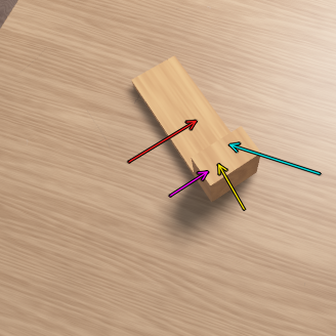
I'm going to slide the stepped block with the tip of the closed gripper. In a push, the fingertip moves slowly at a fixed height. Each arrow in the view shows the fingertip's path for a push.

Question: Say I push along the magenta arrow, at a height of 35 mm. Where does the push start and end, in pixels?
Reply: From (170, 195) to (207, 172)

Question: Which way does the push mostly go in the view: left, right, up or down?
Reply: right

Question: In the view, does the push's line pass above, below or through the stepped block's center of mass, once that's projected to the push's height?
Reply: Below it

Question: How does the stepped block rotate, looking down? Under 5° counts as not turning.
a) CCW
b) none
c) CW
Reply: a
